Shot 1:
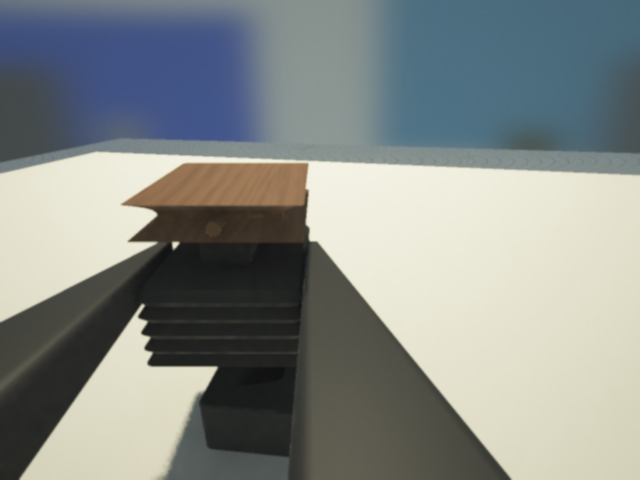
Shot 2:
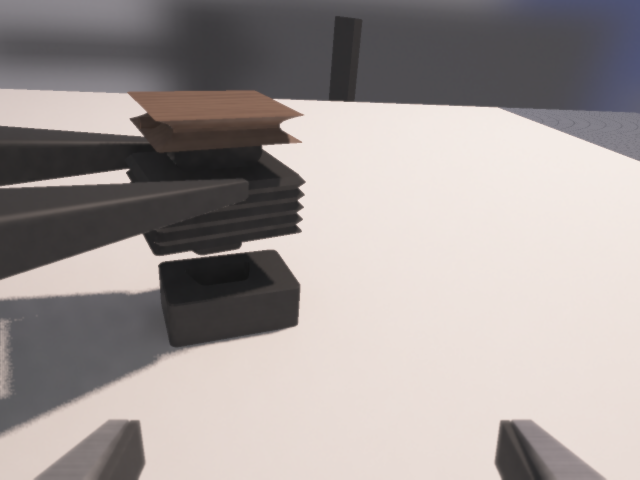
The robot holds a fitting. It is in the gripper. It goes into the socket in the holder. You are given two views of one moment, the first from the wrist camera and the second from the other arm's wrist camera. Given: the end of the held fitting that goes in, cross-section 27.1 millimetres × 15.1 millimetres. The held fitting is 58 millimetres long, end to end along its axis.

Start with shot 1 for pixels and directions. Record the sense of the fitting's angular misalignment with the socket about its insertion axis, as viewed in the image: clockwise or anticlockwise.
anticlockwise
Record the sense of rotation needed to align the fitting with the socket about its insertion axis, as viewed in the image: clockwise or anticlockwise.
clockwise
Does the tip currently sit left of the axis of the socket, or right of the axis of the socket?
left
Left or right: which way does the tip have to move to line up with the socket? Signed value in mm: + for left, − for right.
-6.7
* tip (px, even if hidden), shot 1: (245, 338)
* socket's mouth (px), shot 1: (266, 360)
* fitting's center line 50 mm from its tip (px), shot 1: (234, 204)
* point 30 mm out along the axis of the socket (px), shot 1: (259, 289)
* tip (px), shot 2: (214, 244)
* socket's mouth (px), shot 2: (221, 273)
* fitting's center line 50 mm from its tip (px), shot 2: (213, 124)
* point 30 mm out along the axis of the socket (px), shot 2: (220, 206)
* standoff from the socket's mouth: 10.3 mm
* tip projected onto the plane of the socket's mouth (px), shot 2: (215, 266)
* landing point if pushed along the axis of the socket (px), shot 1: (248, 361)
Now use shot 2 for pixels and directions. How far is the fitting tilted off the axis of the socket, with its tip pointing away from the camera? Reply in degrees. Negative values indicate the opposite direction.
1
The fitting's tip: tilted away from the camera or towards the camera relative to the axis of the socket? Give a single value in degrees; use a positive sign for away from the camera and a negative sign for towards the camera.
1
